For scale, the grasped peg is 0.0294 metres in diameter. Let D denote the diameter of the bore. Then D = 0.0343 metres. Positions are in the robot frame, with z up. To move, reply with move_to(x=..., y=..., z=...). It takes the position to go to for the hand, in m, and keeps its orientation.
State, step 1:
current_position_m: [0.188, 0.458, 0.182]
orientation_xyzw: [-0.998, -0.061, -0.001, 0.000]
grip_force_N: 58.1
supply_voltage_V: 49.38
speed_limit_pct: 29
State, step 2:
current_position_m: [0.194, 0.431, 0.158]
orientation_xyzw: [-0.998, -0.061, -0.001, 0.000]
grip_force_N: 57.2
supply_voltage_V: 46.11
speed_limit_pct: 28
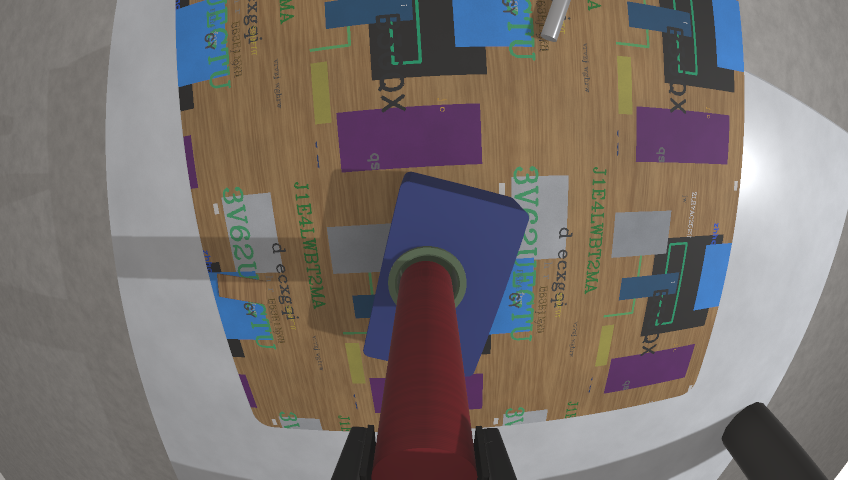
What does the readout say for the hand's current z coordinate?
0.158 m
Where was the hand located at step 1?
[0.188, 0.458, 0.182]
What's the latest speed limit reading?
28%
